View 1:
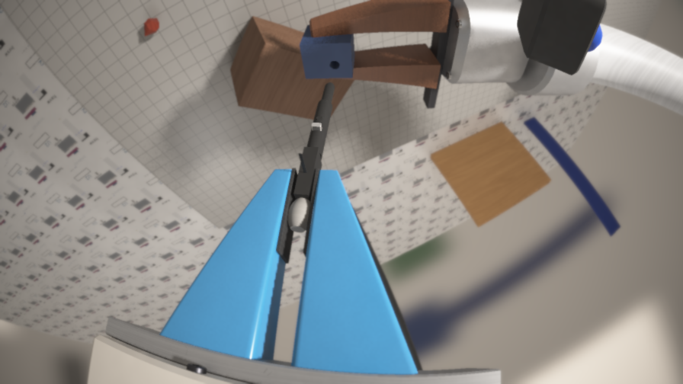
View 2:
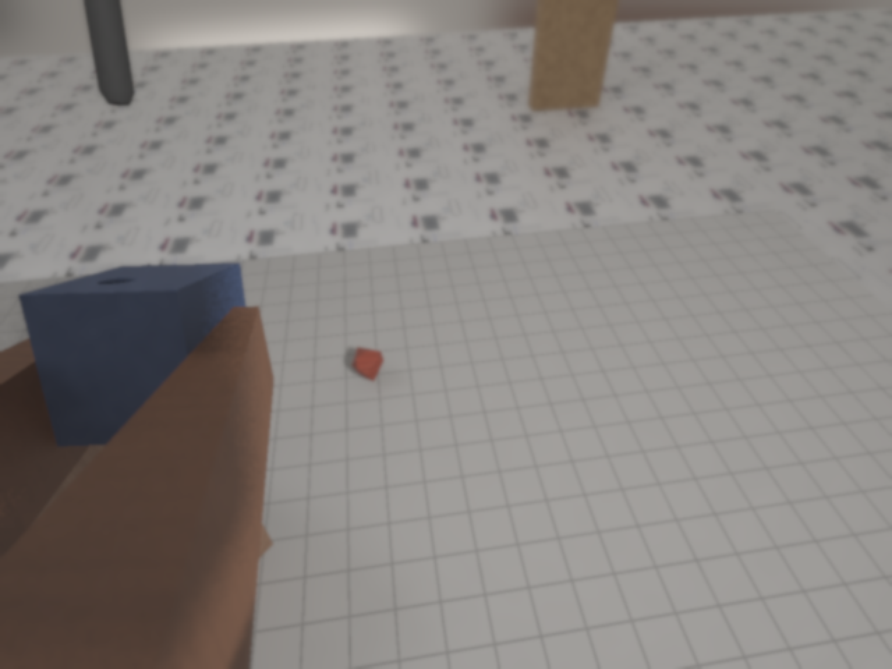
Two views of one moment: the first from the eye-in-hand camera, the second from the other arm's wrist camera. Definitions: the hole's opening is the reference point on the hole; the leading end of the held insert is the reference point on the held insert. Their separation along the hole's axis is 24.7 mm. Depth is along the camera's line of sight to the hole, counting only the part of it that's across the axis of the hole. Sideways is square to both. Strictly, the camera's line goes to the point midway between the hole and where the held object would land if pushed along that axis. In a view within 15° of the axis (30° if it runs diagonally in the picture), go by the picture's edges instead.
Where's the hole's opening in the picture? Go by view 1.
(334, 65)

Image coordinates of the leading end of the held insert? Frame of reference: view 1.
(330, 84)

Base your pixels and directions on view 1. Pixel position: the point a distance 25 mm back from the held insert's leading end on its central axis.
(320, 124)

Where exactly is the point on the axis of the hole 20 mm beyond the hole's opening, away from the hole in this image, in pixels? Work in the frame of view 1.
(330, 88)

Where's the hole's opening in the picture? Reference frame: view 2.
(117, 280)

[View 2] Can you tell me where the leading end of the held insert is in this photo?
(119, 104)

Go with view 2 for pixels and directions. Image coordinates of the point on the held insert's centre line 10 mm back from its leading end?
(105, 23)

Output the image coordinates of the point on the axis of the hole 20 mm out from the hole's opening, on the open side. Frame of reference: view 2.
(89, 142)

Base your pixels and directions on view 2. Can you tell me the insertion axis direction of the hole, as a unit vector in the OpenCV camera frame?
[0.02, 0.96, 0.28]

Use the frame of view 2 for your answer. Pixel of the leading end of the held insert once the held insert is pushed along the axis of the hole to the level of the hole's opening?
(151, 281)

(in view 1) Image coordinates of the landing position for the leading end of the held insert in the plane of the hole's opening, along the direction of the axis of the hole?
(335, 55)

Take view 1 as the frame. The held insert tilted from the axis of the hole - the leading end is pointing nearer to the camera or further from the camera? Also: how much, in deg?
0°

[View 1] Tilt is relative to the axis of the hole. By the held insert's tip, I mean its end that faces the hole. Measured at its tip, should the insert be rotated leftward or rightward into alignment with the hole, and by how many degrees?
Leftward, 2°

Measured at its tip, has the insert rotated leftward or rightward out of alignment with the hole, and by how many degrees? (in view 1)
Rightward, 2°

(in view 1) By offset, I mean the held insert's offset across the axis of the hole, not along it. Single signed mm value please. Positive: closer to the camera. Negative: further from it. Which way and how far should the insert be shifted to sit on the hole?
-5.9

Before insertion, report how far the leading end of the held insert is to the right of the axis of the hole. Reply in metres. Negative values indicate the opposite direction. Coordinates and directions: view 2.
0.0045

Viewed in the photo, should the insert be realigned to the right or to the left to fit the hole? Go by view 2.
Left
